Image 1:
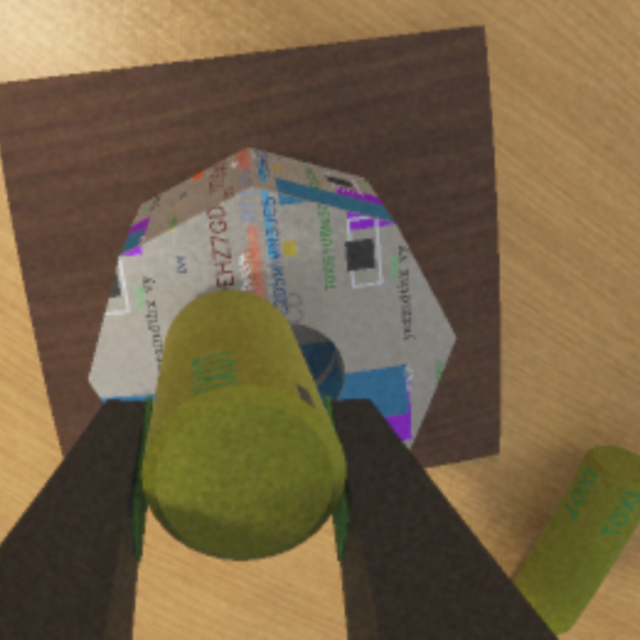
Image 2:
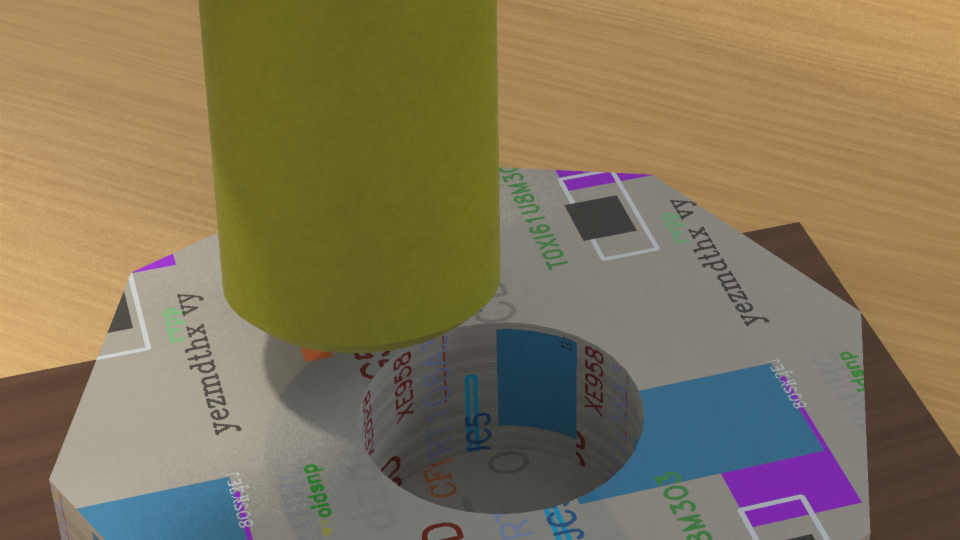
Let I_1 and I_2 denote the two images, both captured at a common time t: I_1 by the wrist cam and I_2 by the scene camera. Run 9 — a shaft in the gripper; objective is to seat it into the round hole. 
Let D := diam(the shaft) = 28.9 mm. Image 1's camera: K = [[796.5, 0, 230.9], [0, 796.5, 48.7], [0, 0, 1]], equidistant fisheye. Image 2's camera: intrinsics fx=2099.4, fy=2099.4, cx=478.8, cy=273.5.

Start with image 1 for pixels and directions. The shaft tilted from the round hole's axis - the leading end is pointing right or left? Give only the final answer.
Left

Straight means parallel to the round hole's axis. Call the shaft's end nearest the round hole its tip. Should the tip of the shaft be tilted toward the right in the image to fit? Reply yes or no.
yes

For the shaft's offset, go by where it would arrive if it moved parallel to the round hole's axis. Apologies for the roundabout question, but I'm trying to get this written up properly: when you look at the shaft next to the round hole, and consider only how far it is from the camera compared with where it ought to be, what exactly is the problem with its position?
It's too close to the camera

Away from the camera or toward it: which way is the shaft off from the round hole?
toward

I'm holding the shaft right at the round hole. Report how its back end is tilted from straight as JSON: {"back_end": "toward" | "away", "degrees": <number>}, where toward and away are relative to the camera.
{"back_end": "toward", "degrees": 10}
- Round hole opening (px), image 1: (283, 378)
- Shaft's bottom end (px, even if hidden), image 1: (229, 350)
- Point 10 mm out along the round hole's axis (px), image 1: (285, 398)
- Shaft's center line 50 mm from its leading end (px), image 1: (239, 436)
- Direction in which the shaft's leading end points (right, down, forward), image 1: [-0.03, 0.09, 1.00]
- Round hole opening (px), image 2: (501, 413)
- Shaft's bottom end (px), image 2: (362, 293)
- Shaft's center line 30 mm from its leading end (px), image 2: (349, 23)
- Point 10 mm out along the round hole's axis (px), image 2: (499, 338)
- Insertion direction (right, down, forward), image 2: [0.02, 0.79, 0.62]
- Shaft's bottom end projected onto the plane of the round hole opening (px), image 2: (367, 354)
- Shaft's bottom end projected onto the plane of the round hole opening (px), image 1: (229, 334)

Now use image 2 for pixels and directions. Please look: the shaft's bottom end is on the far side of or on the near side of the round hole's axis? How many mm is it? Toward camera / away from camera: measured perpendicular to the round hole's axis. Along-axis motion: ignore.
Far side, 10 mm

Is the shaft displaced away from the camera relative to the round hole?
Yes
